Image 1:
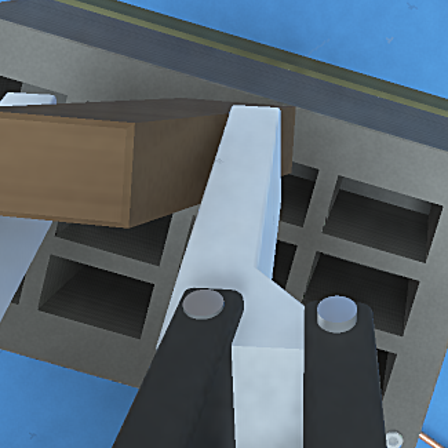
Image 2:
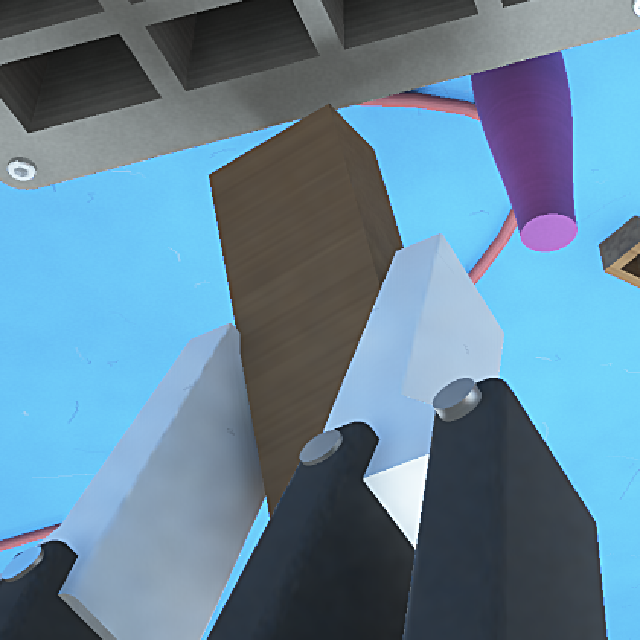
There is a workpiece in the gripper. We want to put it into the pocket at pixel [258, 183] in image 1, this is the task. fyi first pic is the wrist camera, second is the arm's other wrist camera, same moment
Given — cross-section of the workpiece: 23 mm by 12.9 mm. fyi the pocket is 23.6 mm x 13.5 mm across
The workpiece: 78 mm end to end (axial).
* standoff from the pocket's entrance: 17 mm
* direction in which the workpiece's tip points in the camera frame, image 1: [0.13, -0.05, 0.99]
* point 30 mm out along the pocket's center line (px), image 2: (223, 160)
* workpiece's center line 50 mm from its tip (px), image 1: (132, 152)
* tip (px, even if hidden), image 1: (237, 134)

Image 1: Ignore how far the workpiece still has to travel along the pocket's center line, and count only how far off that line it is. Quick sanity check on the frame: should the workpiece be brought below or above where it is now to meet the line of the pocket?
Below

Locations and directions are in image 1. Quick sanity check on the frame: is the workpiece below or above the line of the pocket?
Above

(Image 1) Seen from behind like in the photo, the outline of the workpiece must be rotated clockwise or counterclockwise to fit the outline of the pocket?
clockwise

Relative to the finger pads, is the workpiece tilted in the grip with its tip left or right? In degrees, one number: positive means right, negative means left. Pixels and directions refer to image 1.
9
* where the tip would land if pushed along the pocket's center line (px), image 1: (253, 119)
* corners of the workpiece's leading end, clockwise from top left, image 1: (187, 101), (292, 110), (289, 168), (183, 159)

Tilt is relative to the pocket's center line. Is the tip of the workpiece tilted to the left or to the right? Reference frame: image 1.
The tip is tilted to the right.

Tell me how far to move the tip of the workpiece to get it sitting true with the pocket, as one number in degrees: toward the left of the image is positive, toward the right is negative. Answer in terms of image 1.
7°

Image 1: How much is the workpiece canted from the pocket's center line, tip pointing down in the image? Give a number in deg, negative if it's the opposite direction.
8

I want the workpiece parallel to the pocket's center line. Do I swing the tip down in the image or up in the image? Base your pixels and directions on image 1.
up
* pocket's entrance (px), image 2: (234, 41)
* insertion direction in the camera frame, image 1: [0.02, -0.19, 0.98]
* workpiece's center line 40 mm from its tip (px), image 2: (337, 346)
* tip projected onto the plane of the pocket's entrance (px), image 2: (294, 96)
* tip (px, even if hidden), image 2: (292, 158)
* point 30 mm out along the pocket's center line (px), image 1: (229, 222)

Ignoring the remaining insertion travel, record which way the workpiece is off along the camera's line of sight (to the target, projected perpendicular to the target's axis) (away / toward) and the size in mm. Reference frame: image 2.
Away, 10 mm

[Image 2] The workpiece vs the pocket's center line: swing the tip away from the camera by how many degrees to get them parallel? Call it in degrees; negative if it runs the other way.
1
